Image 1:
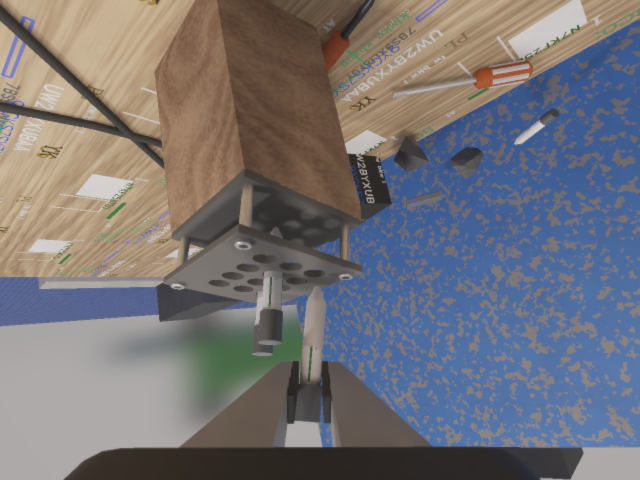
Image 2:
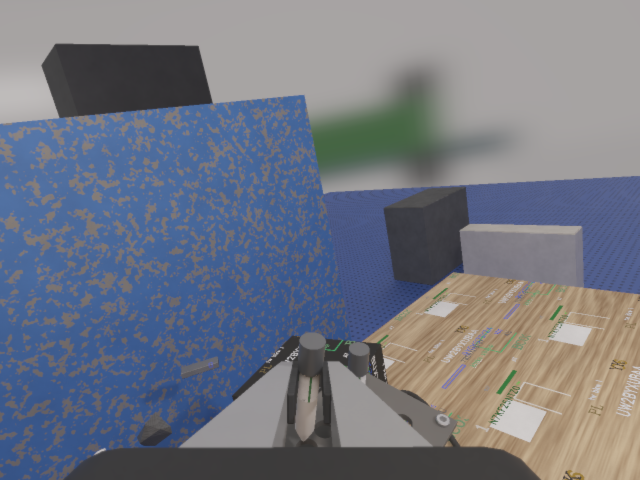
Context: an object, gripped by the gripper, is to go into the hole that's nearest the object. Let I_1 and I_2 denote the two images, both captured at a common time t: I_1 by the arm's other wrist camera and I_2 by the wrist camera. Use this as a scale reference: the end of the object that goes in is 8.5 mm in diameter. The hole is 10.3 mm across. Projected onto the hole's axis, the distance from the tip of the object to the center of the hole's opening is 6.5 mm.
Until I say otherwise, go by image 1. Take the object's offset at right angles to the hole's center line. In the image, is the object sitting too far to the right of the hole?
Yes
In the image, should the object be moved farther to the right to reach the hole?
No
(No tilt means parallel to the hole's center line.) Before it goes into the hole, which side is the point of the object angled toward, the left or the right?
It's angled toward the right.
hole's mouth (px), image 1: (314, 273)
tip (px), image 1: (317, 286)
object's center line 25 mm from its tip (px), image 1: (313, 343)
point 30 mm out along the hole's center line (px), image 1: (314, 340)
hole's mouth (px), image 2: (306, 448)
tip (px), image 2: (303, 439)
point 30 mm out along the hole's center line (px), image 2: (306, 398)
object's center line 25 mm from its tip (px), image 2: (307, 397)
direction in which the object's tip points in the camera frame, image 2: [-0.08, 0.90, 0.42]
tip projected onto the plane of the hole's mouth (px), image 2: (303, 449)
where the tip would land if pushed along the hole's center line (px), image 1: (317, 273)
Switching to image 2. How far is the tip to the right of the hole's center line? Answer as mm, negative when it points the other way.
-1
